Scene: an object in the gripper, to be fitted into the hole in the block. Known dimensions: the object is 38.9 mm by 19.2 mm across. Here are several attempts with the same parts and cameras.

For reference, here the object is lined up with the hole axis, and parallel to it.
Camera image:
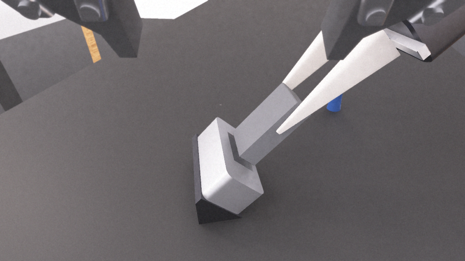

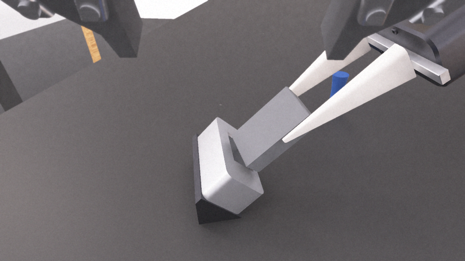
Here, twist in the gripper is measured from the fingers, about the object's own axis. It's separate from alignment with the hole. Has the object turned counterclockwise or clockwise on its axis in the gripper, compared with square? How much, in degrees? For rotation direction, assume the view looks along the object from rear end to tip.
Counterclockwise, 14°
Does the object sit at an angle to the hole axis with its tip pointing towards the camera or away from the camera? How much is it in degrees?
Towards, 2°
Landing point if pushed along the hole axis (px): x=241, y=156
